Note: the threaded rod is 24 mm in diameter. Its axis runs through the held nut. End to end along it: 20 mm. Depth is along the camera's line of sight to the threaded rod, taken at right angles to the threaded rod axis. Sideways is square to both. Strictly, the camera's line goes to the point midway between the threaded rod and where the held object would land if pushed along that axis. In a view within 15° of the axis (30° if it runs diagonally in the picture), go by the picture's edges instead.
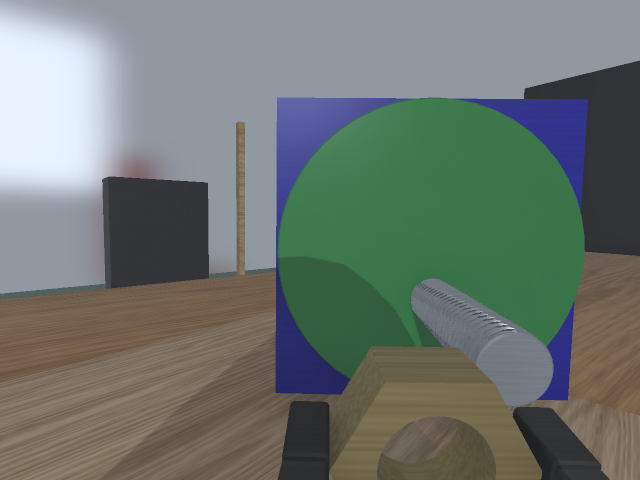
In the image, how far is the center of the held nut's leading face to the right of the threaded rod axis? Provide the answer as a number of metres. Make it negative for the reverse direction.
-0.0309
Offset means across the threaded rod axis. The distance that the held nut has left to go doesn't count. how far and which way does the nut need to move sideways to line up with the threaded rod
30.9 mm right
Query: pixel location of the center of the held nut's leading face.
(411, 418)
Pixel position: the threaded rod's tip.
(515, 370)
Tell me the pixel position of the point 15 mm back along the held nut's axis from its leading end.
(428, 456)
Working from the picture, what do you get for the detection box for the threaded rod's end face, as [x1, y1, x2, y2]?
[478, 335, 552, 405]
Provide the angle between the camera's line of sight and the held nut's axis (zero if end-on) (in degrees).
33°
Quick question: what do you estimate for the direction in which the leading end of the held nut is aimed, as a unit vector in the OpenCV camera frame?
[0.00, -0.07, 1.00]
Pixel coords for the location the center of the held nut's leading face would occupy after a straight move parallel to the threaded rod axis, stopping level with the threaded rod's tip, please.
(401, 391)
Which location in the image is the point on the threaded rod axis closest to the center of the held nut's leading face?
(543, 394)
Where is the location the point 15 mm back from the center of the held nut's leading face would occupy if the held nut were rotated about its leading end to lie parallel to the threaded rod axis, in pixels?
(427, 456)
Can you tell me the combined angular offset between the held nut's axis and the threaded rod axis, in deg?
1°
